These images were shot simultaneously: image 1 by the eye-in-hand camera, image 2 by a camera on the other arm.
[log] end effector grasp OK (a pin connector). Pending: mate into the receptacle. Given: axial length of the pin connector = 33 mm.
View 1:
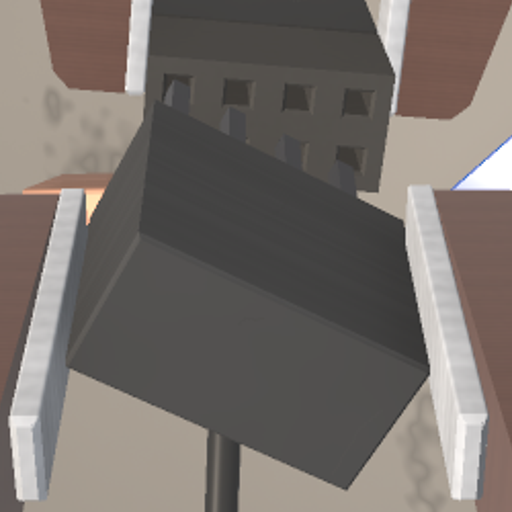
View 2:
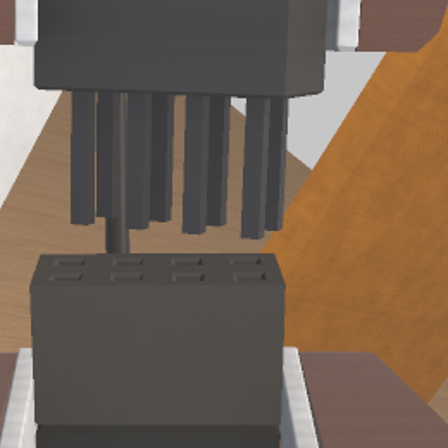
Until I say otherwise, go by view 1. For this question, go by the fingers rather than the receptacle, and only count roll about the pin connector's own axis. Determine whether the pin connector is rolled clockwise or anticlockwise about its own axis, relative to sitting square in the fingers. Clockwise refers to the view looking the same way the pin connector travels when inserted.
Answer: Clockwise

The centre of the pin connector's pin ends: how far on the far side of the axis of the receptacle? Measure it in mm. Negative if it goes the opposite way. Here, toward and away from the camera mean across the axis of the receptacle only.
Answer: +1.3

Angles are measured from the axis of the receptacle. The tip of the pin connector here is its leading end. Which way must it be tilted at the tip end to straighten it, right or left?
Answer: left

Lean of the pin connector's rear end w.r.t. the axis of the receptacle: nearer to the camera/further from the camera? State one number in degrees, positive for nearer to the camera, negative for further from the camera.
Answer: -4

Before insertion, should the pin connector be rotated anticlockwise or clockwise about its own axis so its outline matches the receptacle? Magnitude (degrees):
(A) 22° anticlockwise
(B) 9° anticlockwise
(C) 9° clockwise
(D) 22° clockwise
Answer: A

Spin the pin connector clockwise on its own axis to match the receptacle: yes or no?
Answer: No
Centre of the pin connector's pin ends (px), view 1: x=245, y=155
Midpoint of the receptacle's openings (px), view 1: x=265, y=125
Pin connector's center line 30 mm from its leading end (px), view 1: x=247, y=348
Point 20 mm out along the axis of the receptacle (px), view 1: x=278, y=218
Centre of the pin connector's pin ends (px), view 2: x=176, y=226
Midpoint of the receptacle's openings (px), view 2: x=157, y=268
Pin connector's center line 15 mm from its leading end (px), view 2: x=181, y=43
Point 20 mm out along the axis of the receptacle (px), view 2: x=156, y=23
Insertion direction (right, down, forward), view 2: [0.01, 0.93, 0.36]
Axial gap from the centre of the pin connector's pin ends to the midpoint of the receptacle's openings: 3.2 mm
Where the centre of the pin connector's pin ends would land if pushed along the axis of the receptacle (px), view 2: x=176, y=263
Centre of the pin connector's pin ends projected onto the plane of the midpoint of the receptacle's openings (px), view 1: x=244, y=142
